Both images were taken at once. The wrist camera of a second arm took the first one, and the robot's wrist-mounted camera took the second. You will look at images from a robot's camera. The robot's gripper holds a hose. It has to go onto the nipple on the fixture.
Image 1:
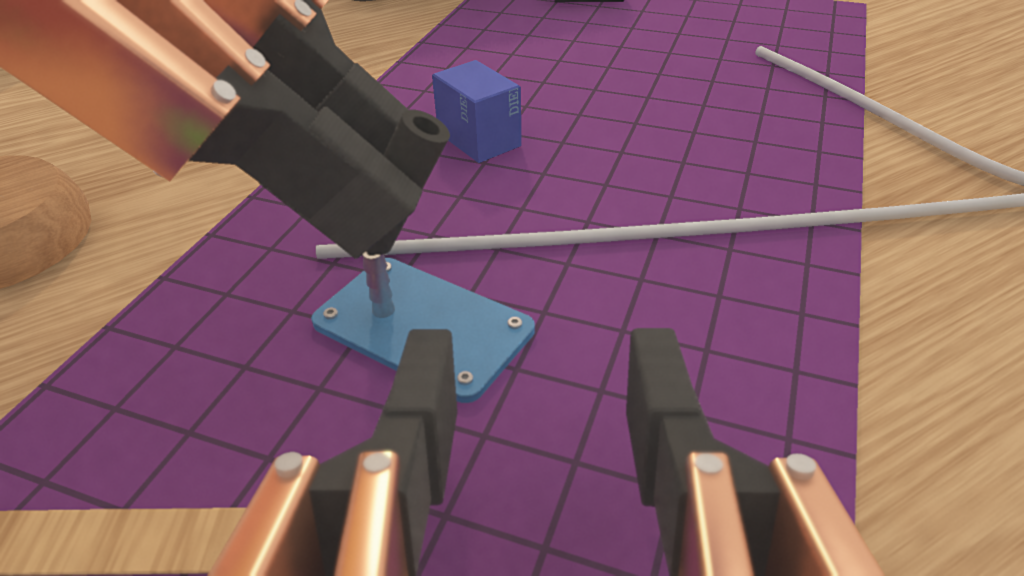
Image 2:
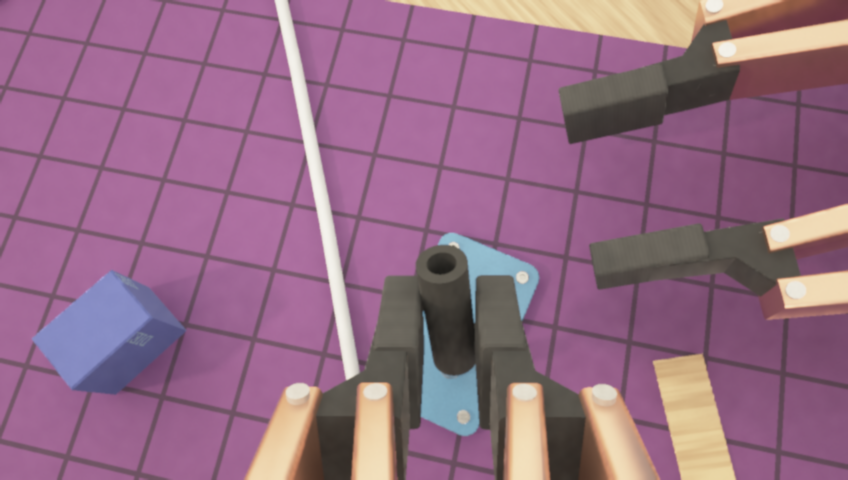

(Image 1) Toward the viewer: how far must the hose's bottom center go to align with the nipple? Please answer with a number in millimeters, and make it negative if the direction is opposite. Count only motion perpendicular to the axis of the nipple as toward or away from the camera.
-1.4

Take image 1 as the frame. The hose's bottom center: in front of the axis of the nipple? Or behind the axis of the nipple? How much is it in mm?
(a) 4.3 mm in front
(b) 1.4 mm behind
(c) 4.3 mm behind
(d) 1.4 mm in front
d
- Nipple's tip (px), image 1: [372, 252]
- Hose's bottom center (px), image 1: [370, 239]
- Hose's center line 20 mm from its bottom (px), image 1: [397, 184]
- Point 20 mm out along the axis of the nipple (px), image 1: [361, 193]
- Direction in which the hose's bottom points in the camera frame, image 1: [-0.46, 0.68, 0.57]
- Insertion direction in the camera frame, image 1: [0.02, 0.75, 0.66]
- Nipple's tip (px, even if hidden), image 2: [450, 361]
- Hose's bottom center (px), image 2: [455, 357]
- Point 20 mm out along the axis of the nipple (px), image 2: [450, 353]
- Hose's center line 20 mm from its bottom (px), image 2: [448, 312]
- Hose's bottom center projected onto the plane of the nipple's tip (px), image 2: [455, 359]
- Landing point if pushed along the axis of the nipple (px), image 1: [373, 255]
